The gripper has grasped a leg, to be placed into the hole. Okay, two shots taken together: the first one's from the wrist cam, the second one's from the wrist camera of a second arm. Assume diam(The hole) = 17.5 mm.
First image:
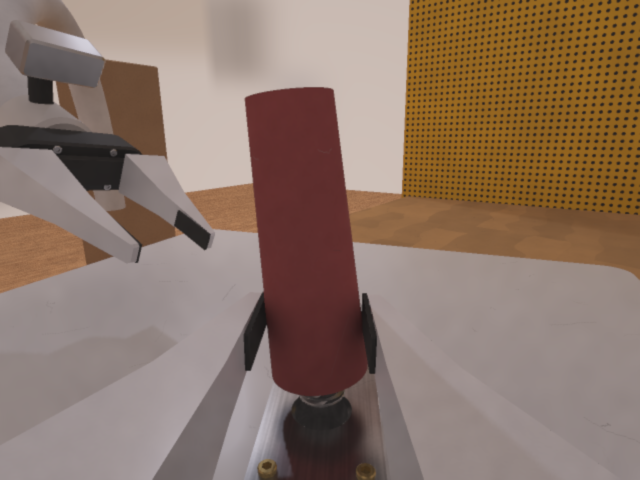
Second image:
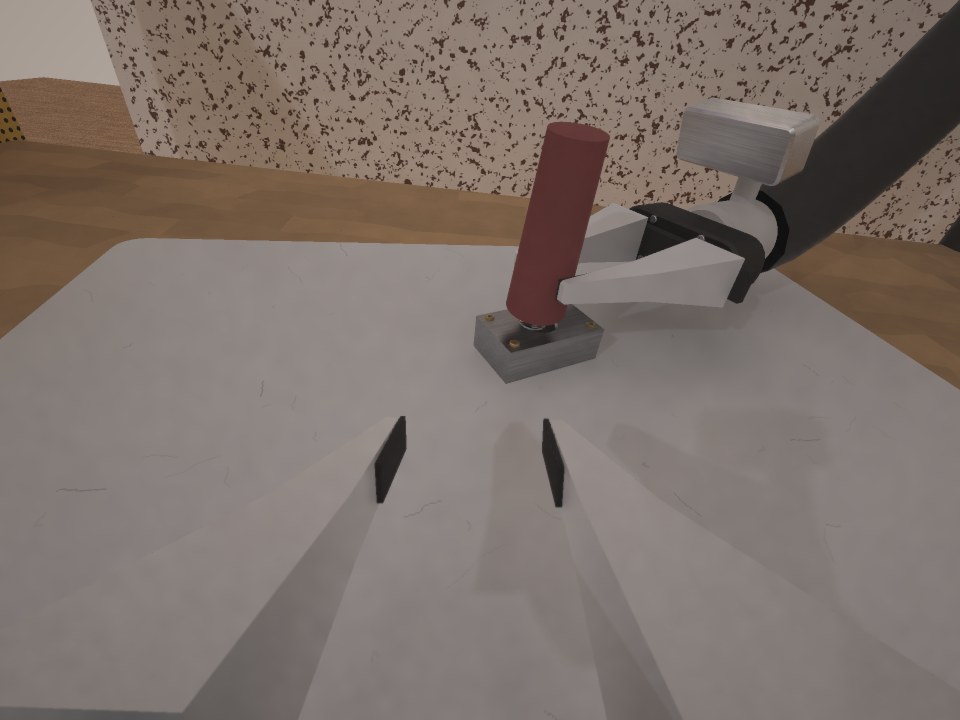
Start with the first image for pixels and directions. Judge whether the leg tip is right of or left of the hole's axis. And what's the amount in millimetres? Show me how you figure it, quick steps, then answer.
Lower end at (322, 393), hole at (321, 408)
Gap along the axis ≈ 1.5 mm
Pushed straight in, it lands at (322, 397)
Its miss has a component of 1.3 px right
Scale that way ≈ 3.0 px/mm
Offset = 1.3 / 3.0 = 0.4 mm
So: 0.4 mm right

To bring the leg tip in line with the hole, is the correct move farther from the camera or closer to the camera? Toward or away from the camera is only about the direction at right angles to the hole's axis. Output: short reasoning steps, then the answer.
The first image: lower end at (322, 393), hole at (321, 408)
The second image: lower end at (531, 322), hole at (540, 322)
Let g be the gap along the axis, d the offset away from the first image's camera, and s the offset to the right in the first image
s ≈ 0.4 mm
In the first image it looks 4.6 mm out along the axis: 0.79 g + 0.61 d = 4.6
In the second image it looks -0.6 mm out along the axis: 0.86 g - 0.36 d + 0.37 s = -0.6
Solving: g = 1.5 mm, d = 5.6 mm
So: Closer

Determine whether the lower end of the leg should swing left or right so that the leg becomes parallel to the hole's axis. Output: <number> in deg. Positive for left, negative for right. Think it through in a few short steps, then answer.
Lower end at (322, 393)
50 mm back along its center line: (306, 252)
If it were straight, that would be at (321, 252)
The difference has a component of 14.2 px left
At about 3.23 px/mm, that's 14.2 / 3.23 = 4.4 mm
Its top leans asin(4.4 / 50) = 5° that way, so its lower end points right
So: 5

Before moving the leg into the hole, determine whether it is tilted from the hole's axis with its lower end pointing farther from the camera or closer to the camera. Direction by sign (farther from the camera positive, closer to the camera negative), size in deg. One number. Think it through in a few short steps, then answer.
Lower end at (322, 393)
50 mm back along its center line: (306, 252)
If it were straight, that would be at (321, 252)
The difference has a component of 1.2 px farther from the camera
At about 0.92 px/mm, that's 1.2 / 0.92 = 1.3 mm
Its top leans asin(1.3 / 50) = 1° that way, so its lower end points closer to the camera
So: -1
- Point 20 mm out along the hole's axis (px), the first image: (320, 353)
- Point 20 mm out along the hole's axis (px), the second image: (546, 290)
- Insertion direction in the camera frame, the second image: [-0.09, 0.79, 0.60]
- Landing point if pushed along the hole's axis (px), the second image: (531, 324)
